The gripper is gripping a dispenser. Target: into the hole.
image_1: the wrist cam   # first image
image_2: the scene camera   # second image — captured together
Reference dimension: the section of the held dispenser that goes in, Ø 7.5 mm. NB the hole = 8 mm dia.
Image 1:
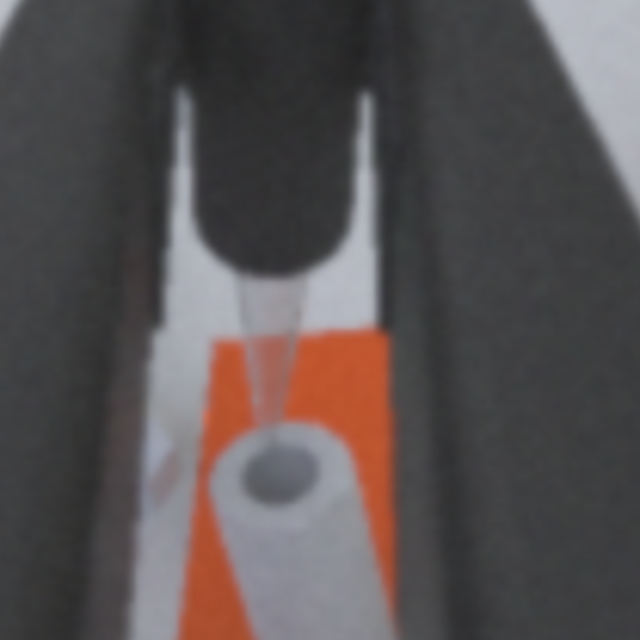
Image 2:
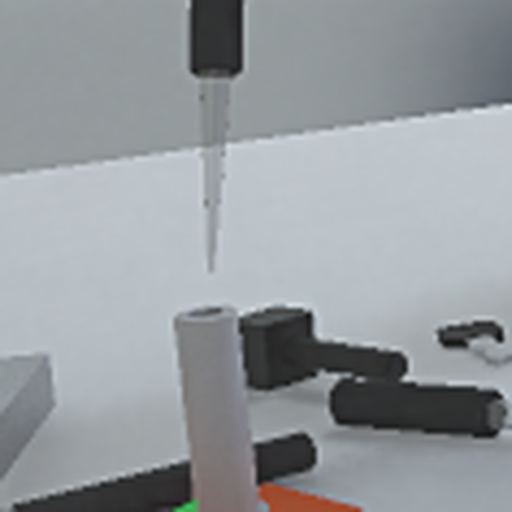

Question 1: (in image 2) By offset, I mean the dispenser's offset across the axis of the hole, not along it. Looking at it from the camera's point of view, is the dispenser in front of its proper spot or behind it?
behind
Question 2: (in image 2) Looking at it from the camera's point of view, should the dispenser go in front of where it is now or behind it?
front
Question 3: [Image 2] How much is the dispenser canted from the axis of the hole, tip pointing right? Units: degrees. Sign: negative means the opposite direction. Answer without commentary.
-7.8
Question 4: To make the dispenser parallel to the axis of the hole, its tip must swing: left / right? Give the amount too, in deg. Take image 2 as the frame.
Right, 7.8°
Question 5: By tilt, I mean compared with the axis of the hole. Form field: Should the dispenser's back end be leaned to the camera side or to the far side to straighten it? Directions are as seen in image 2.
The back end should be leaned 18.8° to the camera side.
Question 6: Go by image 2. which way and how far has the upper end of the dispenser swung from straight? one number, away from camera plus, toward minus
+18.8°
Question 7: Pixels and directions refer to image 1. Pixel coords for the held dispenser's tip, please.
(268, 441)
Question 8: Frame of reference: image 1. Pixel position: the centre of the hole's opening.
(280, 474)
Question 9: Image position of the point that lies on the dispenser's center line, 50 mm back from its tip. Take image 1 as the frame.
(273, 185)
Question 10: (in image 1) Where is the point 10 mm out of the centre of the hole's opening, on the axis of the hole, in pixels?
(262, 410)
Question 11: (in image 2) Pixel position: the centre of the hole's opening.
(205, 312)
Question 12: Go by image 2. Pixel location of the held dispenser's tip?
(210, 270)
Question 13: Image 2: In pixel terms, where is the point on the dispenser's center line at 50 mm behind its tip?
(215, 54)
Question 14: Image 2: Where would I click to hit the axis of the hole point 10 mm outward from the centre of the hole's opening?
(200, 269)
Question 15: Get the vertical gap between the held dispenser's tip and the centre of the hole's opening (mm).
9.1 mm
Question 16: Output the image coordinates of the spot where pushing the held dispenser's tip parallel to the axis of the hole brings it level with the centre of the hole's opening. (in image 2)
(215, 309)
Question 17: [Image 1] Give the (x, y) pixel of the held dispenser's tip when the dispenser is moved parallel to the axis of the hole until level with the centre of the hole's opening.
(284, 499)
